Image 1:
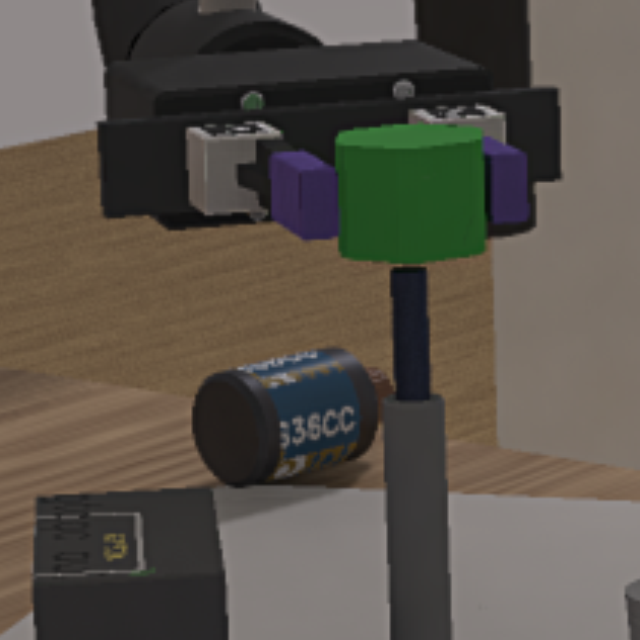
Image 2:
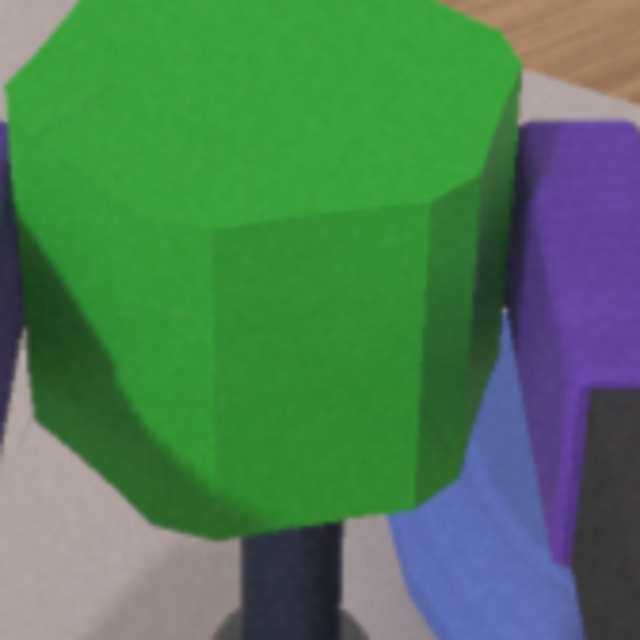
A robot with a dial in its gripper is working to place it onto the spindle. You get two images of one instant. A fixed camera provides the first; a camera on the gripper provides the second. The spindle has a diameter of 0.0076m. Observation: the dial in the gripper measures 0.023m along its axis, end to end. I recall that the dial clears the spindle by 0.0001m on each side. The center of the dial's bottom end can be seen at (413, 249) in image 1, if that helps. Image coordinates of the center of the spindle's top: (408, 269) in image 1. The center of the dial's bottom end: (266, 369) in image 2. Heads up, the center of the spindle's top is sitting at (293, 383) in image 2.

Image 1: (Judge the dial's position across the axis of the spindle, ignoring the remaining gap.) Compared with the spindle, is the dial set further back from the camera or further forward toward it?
Further back

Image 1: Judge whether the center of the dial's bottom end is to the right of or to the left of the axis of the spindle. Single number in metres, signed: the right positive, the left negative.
0.0011

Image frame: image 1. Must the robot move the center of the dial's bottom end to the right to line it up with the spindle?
No
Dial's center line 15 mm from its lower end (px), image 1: (410, 176)
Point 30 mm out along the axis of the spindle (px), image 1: (403, 122)
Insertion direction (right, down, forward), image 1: [0.04, 0.97, 0.25]
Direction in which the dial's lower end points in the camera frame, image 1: [0.04, 0.97, 0.25]
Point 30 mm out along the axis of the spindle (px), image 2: (296, 7)
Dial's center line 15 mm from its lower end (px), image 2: (266, 185)
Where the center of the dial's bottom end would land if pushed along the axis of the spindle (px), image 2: (266, 409)
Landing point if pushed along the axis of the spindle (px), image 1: (413, 266)
